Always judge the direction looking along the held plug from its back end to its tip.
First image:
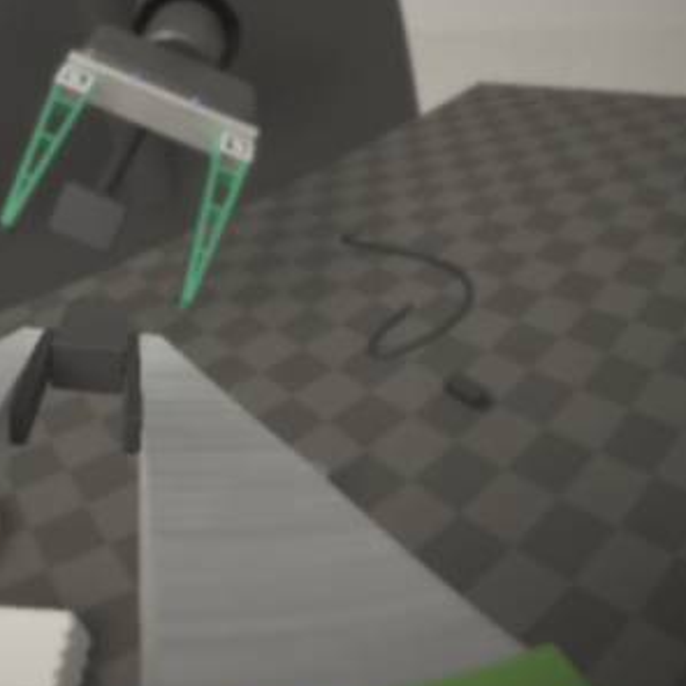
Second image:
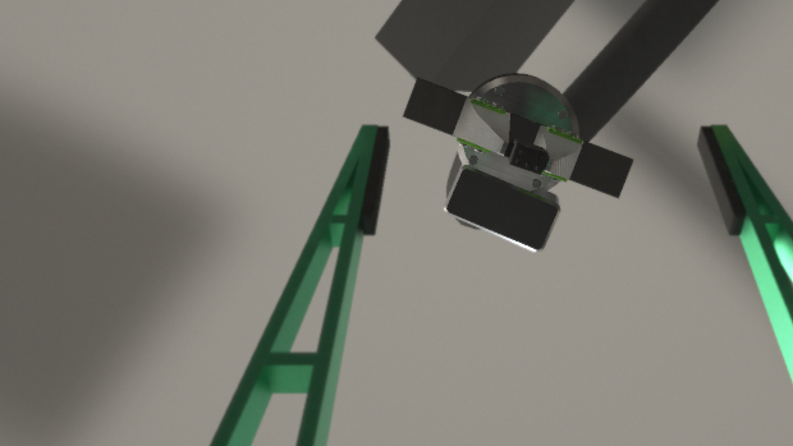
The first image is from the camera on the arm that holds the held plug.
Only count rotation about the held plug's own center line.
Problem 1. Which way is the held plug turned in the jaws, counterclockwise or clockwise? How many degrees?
2° clockwise

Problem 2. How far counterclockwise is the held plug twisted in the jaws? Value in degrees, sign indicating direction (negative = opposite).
-2

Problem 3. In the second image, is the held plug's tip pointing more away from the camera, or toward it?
Toward
